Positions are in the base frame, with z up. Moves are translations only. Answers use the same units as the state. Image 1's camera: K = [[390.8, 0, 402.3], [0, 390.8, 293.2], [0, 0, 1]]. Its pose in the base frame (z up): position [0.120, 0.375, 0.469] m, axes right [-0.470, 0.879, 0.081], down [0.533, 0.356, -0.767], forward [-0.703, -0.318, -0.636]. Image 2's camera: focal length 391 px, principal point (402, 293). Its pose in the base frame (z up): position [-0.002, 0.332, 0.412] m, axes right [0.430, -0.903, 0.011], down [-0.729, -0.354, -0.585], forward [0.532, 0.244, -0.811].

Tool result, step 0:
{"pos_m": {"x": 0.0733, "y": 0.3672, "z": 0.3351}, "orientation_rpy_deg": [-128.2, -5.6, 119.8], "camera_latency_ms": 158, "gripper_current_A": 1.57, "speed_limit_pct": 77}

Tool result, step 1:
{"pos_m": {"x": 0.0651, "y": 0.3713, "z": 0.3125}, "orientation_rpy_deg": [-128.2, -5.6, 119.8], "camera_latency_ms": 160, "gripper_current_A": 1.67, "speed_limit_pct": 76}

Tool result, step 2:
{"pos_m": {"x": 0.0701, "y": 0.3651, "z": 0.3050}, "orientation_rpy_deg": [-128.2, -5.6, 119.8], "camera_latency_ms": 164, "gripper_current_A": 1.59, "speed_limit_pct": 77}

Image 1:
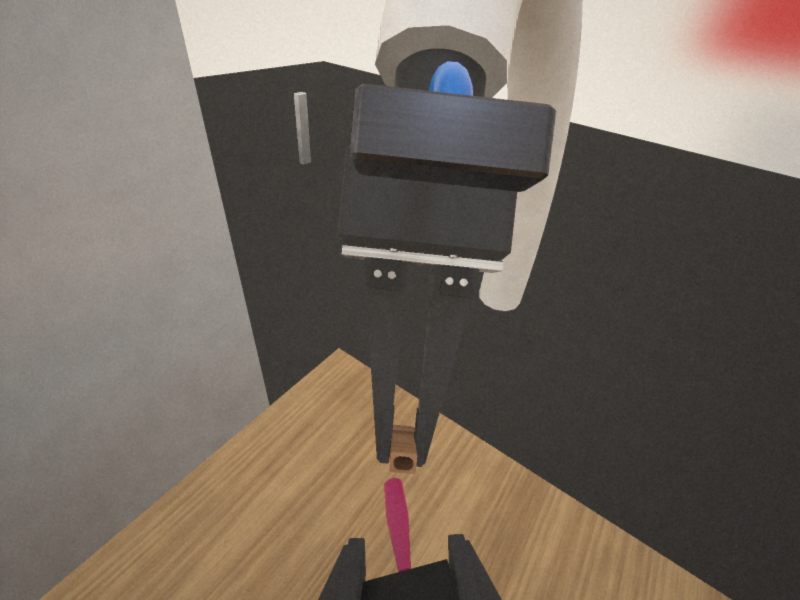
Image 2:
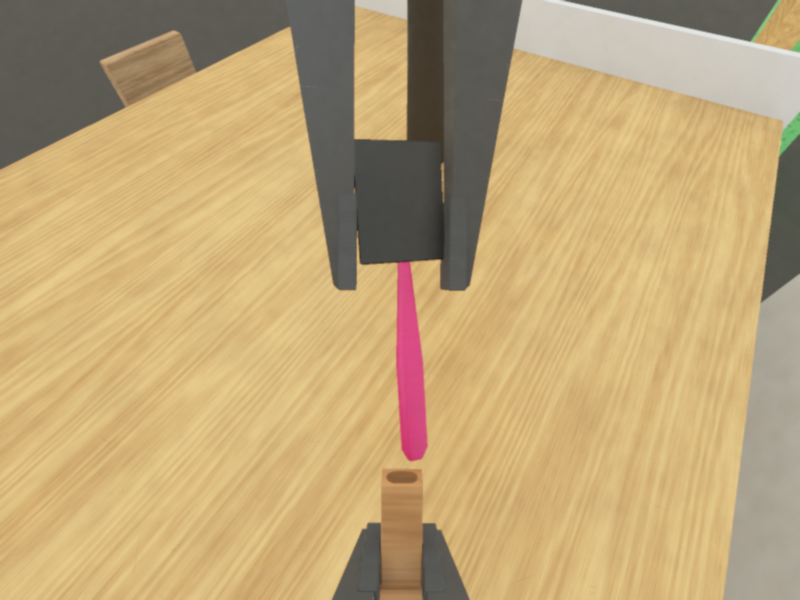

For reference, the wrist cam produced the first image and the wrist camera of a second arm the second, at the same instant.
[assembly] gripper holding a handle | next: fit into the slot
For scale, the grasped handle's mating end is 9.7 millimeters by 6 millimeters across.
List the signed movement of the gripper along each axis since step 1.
{"x": 0.0050, "y": -0.0062, "z": -0.0075}

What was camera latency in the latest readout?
164 ms
